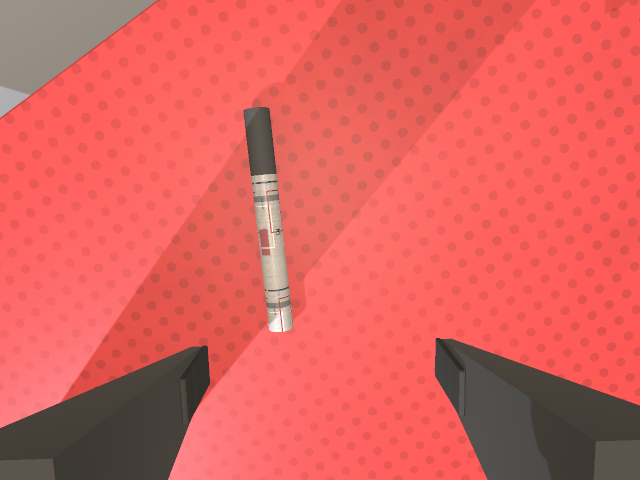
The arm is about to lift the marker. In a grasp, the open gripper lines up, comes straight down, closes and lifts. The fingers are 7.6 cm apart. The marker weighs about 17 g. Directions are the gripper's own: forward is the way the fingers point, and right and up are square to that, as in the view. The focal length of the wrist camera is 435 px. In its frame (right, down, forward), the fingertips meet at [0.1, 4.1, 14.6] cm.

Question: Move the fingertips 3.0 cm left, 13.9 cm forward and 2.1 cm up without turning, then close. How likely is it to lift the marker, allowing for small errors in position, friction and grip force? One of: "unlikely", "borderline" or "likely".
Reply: likely

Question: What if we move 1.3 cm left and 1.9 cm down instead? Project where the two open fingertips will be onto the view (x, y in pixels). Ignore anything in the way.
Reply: [176, 419] and [397, 412]

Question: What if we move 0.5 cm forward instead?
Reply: [212, 358] and [431, 351]
